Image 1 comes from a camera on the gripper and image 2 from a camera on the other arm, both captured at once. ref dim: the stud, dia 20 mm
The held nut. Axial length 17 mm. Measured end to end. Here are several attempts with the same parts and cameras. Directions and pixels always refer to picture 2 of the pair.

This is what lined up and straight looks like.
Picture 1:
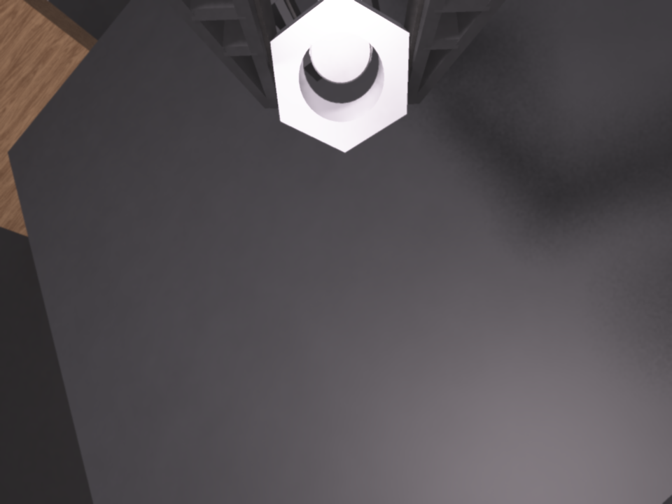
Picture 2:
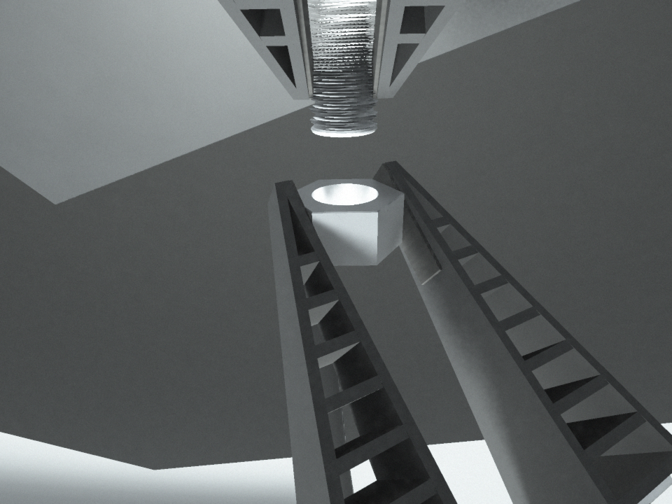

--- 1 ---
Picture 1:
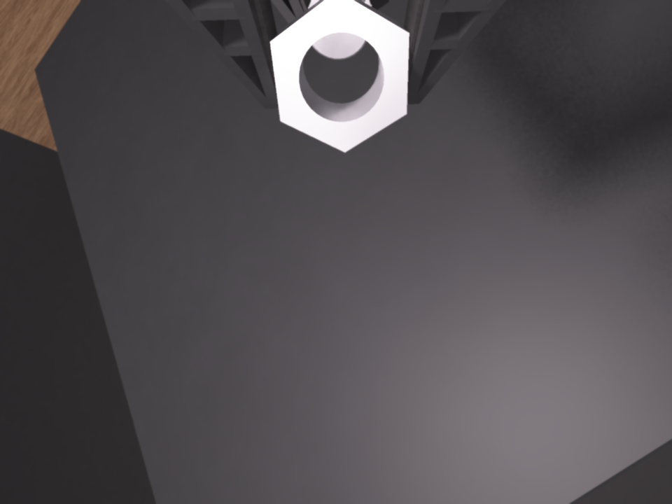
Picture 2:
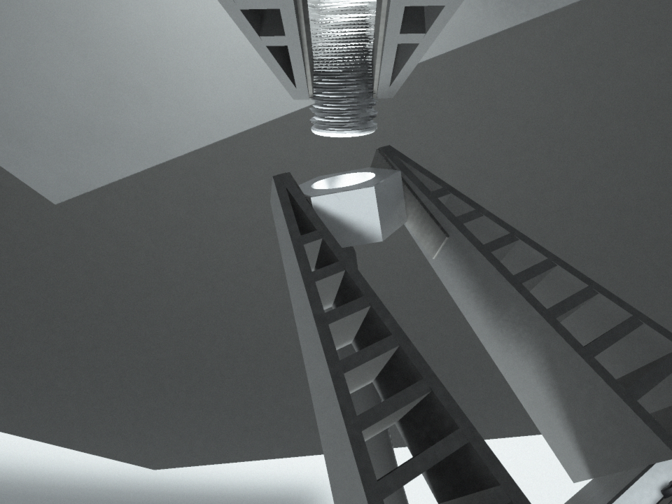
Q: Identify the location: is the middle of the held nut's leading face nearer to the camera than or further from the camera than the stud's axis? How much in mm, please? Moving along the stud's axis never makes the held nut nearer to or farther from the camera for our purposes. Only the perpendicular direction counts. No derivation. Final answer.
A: 5 mm further
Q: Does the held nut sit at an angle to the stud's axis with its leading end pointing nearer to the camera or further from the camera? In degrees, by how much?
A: 6 degrees further
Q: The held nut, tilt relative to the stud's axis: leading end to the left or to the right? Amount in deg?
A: 9 degrees left
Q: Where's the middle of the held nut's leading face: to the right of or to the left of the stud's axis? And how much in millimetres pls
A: 1 mm left
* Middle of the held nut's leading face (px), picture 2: (343,180)
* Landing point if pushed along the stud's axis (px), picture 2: (342,127)
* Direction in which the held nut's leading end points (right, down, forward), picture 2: [-0.18, -0.93, -0.33]

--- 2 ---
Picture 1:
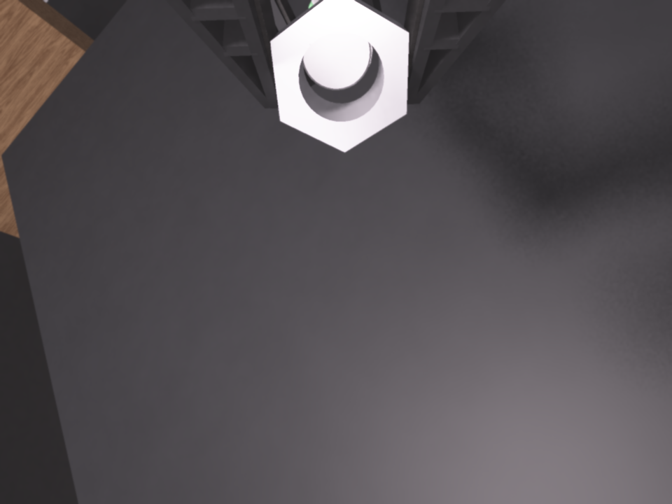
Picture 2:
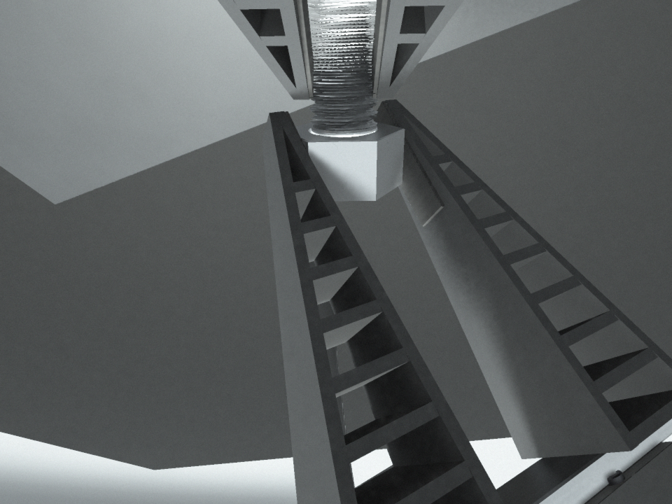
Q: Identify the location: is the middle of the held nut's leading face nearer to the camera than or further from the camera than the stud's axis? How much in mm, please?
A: 3 mm further
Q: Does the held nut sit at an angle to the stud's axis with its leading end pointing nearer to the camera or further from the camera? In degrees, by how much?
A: 0 degrees
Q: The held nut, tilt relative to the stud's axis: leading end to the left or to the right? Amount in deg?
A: 0 degrees
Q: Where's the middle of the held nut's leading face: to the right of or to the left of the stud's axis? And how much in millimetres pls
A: 0 mm
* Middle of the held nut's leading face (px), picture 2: (342,129)
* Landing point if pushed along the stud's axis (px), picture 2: (342,128)
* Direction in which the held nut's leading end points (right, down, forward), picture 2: [-0.02, -0.90, -0.44]

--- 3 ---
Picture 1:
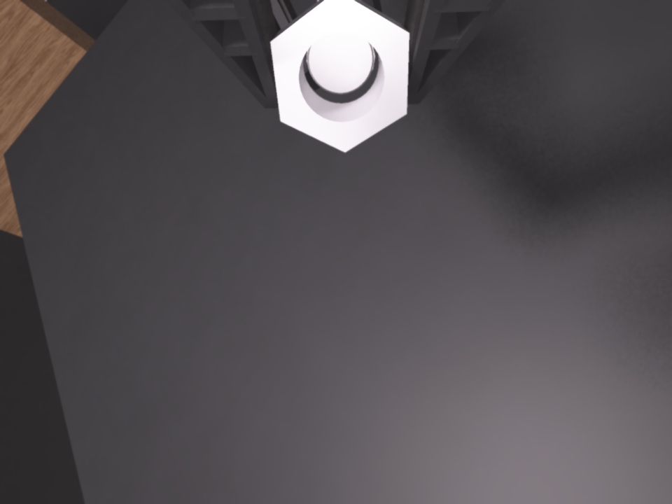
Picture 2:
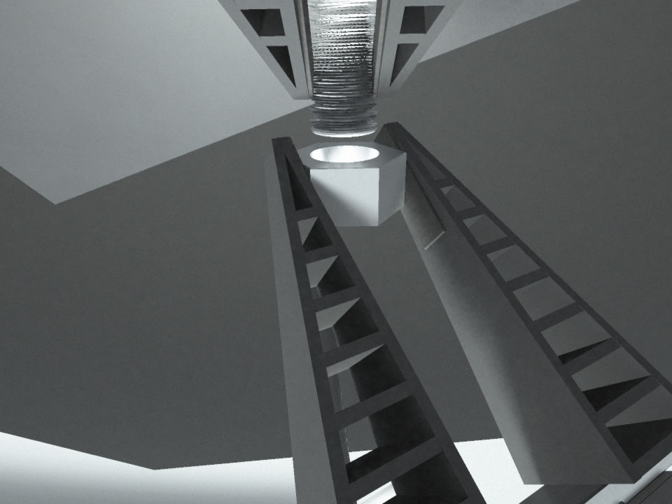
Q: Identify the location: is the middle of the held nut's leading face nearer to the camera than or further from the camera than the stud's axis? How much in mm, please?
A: 0 mm
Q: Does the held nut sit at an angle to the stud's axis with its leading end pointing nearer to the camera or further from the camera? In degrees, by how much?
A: 0 degrees
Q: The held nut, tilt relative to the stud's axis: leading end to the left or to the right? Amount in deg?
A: 0 degrees
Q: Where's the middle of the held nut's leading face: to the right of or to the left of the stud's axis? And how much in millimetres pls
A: 0 mm
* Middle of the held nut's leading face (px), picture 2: (344,153)
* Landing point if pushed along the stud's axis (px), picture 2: (344,130)
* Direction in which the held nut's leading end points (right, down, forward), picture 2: [-0.03, -0.90, -0.44]

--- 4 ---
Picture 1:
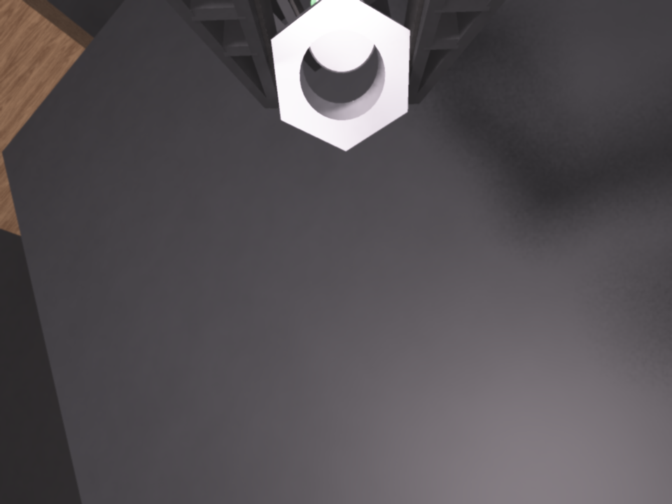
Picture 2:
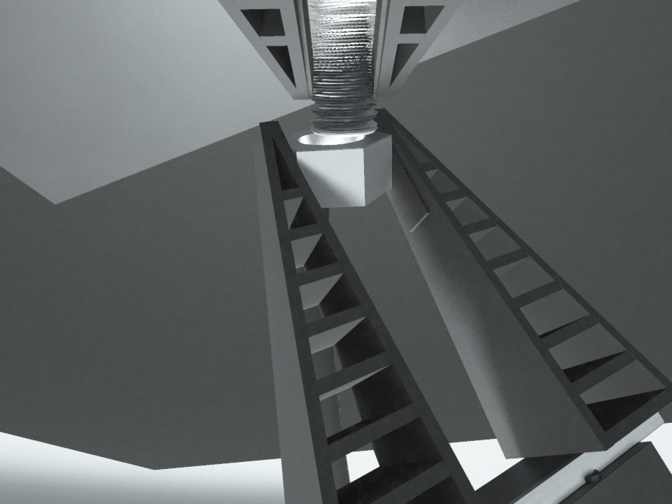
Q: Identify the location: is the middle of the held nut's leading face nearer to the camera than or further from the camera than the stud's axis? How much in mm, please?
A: 5 mm further
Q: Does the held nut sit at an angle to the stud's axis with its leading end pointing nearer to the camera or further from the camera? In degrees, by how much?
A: 0 degrees
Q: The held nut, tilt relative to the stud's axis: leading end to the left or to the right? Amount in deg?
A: 2 degrees left
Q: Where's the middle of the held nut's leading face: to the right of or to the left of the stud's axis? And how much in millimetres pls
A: 4 mm left
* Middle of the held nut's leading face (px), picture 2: (331,137)
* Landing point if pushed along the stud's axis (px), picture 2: (331,127)
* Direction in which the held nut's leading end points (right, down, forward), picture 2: [-0.06, -0.90, -0.43]
